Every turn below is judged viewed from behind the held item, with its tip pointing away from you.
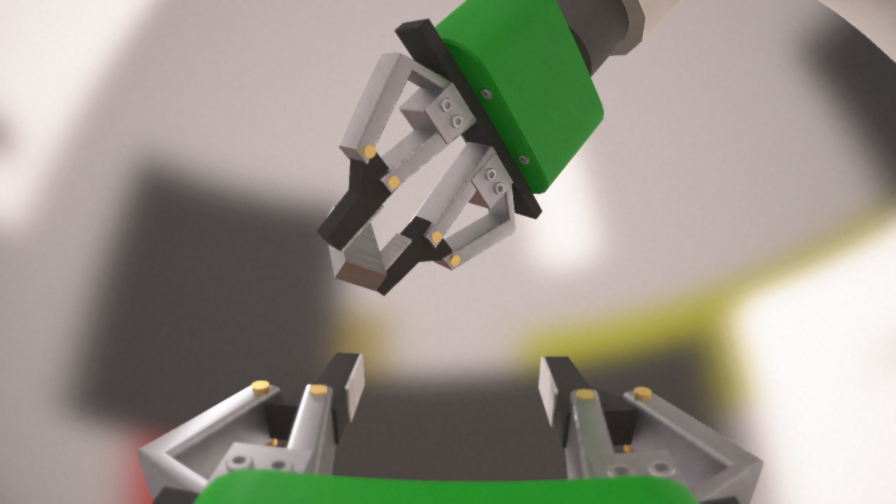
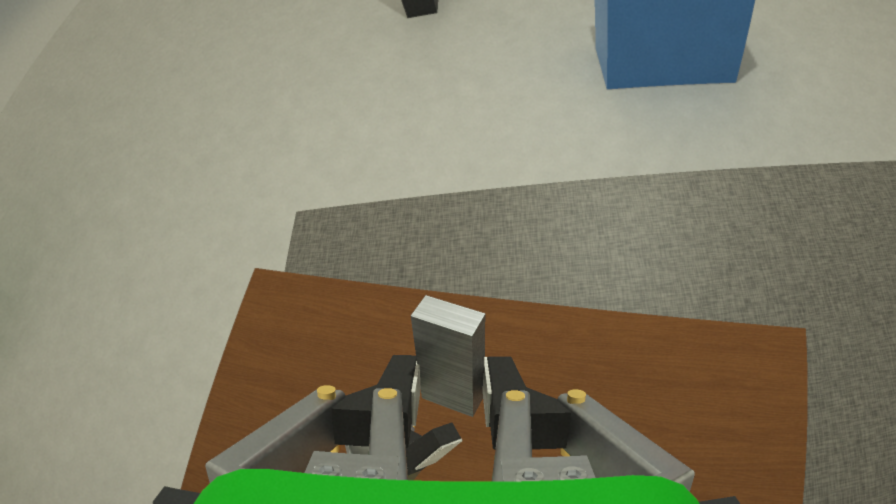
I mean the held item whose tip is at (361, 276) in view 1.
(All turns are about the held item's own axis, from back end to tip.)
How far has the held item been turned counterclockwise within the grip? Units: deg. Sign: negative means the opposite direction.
-24.8
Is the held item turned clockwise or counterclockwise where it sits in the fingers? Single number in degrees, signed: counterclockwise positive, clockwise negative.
-24.8
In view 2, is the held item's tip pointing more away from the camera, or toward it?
away
